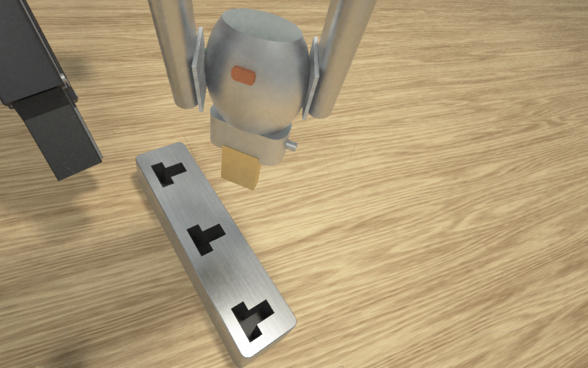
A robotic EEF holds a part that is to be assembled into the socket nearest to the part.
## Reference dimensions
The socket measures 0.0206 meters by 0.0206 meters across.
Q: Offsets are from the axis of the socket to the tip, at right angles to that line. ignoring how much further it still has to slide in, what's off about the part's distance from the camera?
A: it's too far

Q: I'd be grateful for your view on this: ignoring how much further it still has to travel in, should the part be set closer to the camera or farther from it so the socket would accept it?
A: closer

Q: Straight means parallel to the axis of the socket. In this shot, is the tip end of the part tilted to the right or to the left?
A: It's tilted to the right.

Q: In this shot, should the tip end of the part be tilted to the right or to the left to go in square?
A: It should be tilted to the left.

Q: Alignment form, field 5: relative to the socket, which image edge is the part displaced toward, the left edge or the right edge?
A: Right edge

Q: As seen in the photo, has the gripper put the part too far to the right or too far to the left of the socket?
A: It has put it too far to the right.

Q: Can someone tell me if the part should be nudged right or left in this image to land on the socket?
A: It should be nudged left.

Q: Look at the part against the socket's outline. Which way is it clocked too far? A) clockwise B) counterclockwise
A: B

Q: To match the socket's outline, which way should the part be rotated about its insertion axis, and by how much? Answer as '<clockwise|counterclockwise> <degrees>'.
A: clockwise 34
